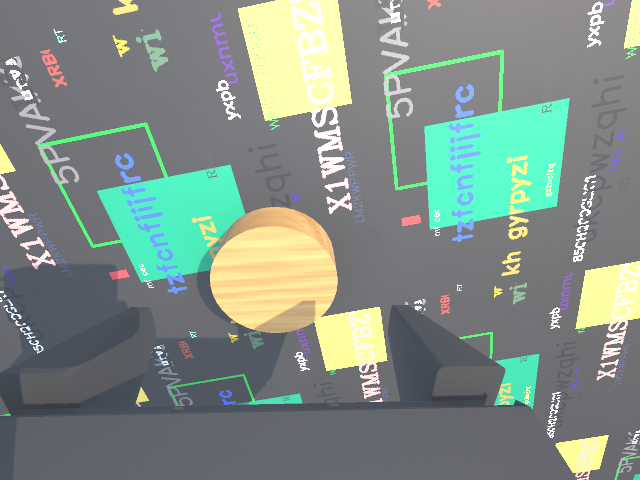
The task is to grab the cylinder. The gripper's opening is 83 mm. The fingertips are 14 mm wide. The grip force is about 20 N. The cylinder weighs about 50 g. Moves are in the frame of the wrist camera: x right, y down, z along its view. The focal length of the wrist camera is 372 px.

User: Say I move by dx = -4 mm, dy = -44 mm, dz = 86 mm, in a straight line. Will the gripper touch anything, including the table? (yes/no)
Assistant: yes

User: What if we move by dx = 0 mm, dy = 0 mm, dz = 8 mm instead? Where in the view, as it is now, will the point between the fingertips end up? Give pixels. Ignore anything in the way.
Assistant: (276, 315)

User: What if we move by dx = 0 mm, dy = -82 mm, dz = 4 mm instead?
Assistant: (274, 94)

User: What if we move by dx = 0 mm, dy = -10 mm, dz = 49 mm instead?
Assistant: (286, 277)

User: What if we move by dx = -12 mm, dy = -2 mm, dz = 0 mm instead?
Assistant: (240, 314)

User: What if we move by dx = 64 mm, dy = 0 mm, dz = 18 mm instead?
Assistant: (436, 310)

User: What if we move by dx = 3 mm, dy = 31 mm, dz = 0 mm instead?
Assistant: (280, 407)

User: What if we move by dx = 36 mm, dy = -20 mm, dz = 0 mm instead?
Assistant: (374, 265)
